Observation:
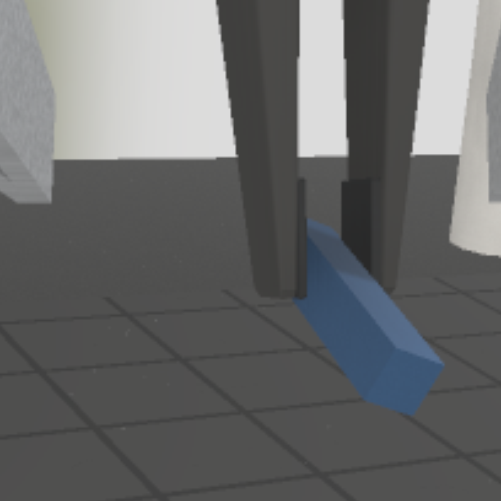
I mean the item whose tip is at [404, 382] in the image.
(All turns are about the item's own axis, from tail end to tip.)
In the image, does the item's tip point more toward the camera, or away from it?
toward

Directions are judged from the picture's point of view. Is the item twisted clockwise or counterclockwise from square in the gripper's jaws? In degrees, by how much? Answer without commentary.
21° clockwise

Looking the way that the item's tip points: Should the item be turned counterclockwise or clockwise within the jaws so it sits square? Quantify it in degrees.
21° clockwise

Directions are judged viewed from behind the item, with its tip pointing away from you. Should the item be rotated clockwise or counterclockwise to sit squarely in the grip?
clockwise
